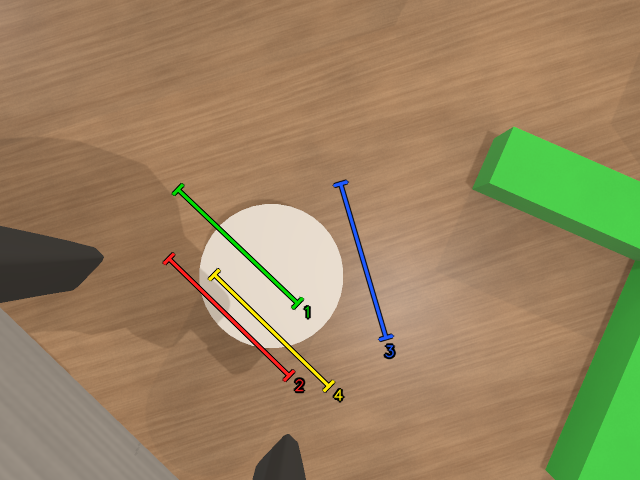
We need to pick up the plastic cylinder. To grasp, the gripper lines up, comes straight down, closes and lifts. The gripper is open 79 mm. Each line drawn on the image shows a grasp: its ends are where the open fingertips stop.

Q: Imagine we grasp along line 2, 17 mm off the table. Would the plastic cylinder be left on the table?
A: Yes
